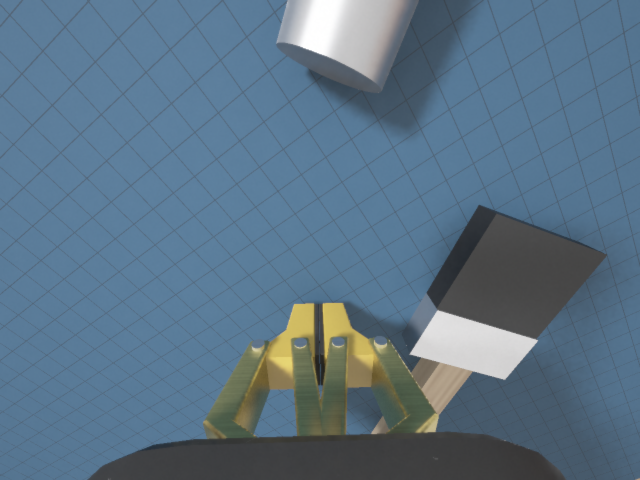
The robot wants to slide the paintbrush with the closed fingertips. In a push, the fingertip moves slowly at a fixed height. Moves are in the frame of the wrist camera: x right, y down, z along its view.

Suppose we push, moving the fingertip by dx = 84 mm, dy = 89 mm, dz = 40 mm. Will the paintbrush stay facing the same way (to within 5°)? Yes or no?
No

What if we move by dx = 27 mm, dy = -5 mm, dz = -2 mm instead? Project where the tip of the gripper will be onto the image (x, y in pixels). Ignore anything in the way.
(379, 307)

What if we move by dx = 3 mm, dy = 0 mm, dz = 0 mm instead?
(326, 318)

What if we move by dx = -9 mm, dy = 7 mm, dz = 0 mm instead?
(300, 333)
